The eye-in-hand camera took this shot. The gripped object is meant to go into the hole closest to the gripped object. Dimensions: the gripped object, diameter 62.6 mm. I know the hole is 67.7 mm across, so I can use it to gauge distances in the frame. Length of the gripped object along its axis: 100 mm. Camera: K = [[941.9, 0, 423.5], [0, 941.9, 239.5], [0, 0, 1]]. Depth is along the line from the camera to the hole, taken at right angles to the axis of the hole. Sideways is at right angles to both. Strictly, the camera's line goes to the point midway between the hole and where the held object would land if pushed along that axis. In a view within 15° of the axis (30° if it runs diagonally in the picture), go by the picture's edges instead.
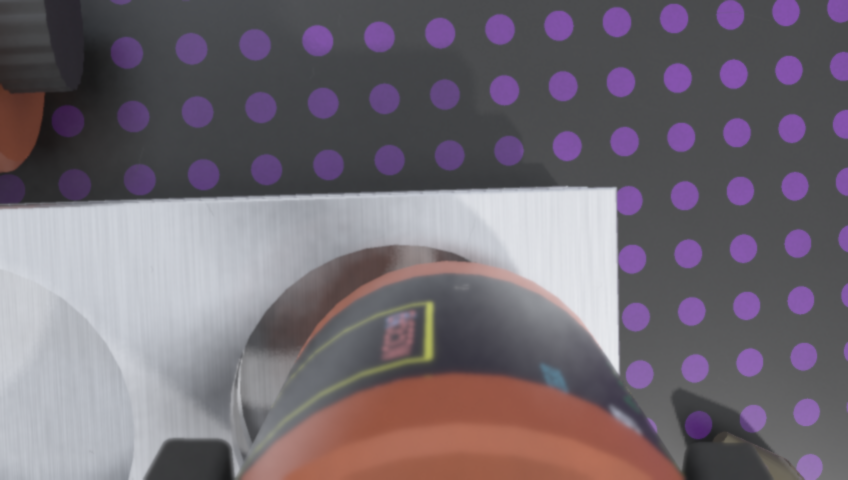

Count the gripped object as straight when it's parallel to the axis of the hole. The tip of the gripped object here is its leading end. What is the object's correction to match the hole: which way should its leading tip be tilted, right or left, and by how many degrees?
Left, 9 degrees

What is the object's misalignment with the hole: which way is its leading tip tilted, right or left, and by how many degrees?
Right, 9 degrees

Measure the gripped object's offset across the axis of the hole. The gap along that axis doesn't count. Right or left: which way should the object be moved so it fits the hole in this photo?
left

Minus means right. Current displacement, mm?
-8 mm

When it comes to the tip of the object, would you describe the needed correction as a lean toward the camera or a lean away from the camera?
Away
